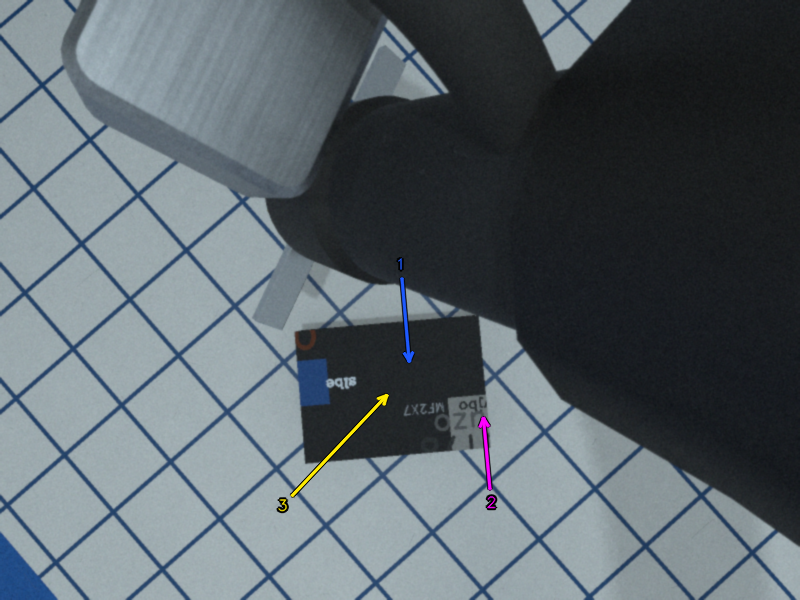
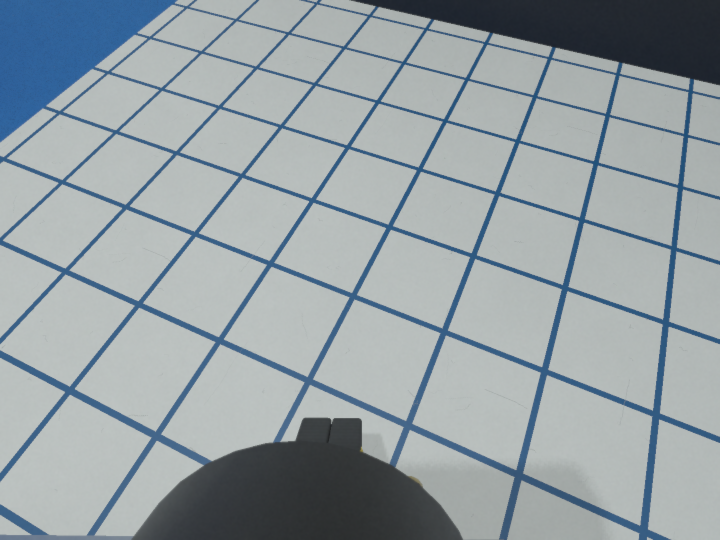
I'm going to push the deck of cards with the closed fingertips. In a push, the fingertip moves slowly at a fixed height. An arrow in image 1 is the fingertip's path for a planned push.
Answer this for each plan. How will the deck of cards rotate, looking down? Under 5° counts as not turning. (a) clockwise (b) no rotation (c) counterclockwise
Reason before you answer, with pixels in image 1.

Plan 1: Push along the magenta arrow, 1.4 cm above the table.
Center of mass: (392, 386)
Path: (489, 488) to (483, 418)
Looking along the push, its line passes 4.6 cm right of the center of mass.
Pushing on the right turns it counterclockwise.
Answer: c
